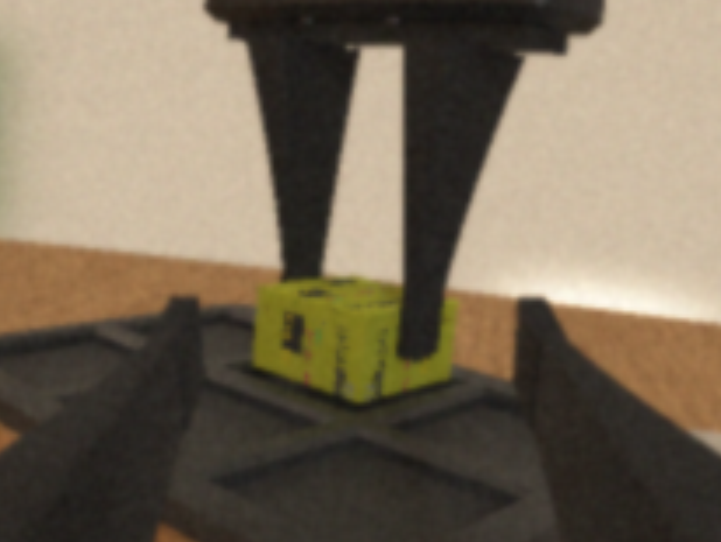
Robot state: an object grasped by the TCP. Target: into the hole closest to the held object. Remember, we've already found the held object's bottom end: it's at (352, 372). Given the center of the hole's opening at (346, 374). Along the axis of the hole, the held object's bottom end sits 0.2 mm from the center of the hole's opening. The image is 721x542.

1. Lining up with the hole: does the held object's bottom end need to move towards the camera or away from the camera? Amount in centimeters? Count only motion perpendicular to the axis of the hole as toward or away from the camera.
Unclear from this view: somewhere between 0.40 cm towards and 1.30 cm away. I'd look again from closer, or from another side.

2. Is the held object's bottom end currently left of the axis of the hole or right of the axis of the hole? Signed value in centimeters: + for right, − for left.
0.18
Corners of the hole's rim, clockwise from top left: (229, 366), (340, 344), (461, 381), (353, 411)
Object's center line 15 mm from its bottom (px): (356, 327)
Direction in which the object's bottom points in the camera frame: [-0.09, 0.97, 0.23]
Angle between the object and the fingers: 0.5°
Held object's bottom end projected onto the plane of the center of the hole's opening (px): (352, 373)
